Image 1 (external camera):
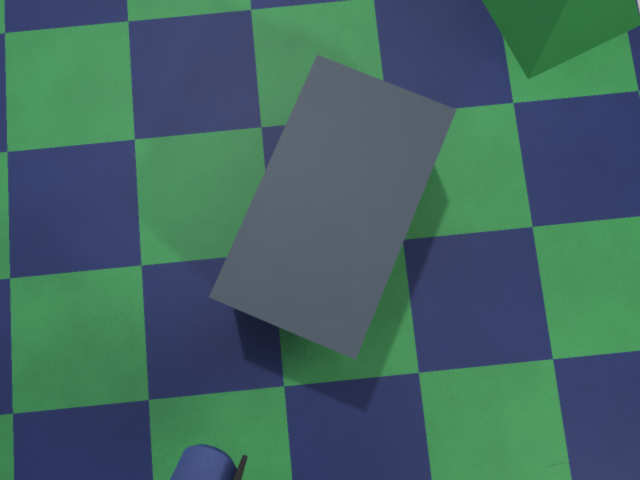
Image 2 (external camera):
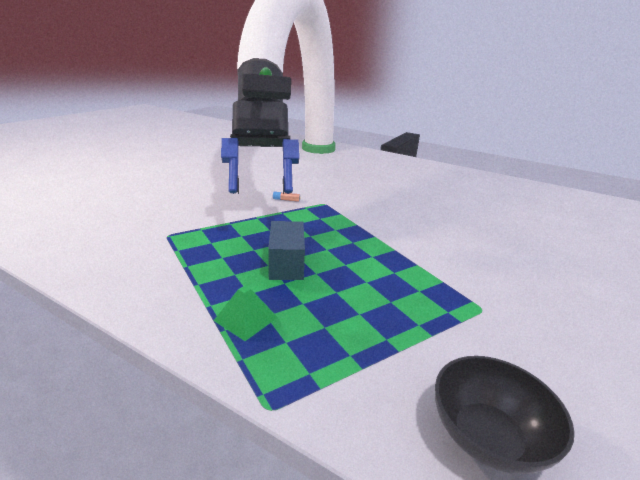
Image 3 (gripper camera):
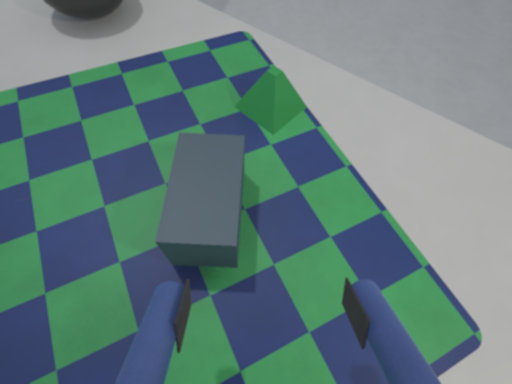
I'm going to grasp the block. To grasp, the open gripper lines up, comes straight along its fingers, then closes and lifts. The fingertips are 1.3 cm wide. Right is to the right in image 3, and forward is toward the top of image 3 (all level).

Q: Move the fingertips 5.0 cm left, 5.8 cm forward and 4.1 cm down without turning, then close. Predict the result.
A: A finger hits the block on the way in.

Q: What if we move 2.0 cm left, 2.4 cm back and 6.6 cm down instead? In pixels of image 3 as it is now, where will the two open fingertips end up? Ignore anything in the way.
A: [169, 359] and [280, 356]

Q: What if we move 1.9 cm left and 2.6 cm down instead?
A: [159, 302] and [288, 301]

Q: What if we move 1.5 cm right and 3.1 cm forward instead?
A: [231, 221] and [365, 221]

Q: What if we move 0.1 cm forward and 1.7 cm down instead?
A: [196, 297] and [332, 295]
